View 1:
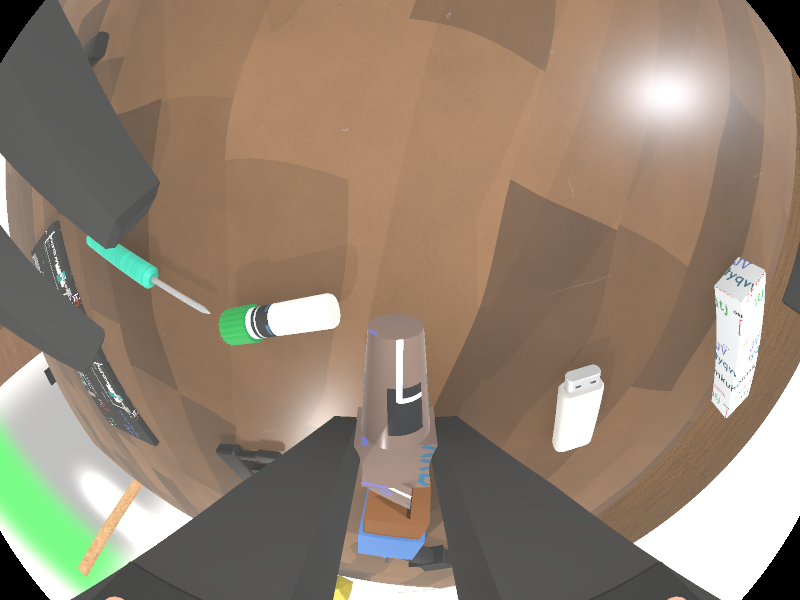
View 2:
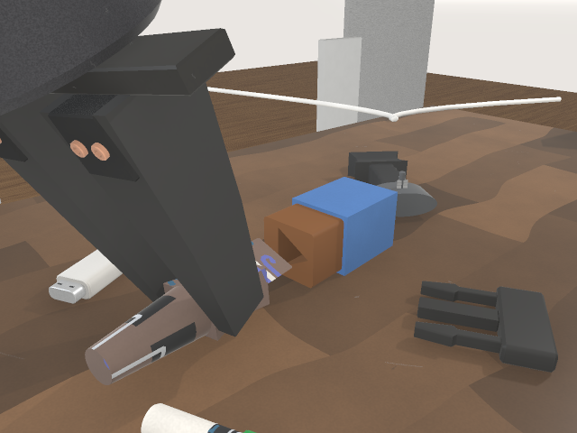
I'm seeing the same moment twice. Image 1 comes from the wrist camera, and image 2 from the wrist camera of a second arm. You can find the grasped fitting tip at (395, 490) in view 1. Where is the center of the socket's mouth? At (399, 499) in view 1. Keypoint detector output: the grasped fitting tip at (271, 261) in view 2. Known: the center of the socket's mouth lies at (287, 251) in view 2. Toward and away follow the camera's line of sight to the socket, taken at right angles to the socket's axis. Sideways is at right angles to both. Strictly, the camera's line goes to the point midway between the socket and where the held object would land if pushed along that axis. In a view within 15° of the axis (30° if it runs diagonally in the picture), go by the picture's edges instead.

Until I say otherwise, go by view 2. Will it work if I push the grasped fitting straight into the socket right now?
Not yet. Tilt the grasped fitting's tail end 3° up in the image and 5° farther from the camera, pivoting on its tip. Turn it 6° clockwise, as seen from its tail end. Move the grasped fitting 3.3 mm farther from the camera. Then guide it straight in.

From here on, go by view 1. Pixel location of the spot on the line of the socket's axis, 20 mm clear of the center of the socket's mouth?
(404, 480)

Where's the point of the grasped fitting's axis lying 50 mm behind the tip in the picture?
(395, 416)

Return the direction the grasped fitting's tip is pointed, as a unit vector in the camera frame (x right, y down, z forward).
[0.00, 0.91, 0.42]

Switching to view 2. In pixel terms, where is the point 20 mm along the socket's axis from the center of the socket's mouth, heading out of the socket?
(254, 269)

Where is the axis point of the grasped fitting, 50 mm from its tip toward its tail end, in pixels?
(179, 317)

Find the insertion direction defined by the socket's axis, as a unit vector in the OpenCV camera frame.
[0.68, -0.30, 0.67]

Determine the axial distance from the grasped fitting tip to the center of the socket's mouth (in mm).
12.8 mm

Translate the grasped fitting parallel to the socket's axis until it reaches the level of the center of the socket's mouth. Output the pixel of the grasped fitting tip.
(292, 250)

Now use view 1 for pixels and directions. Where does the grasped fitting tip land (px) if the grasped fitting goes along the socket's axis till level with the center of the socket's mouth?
(392, 502)

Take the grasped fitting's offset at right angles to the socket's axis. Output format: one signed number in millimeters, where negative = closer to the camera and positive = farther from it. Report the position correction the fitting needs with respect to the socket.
2.1
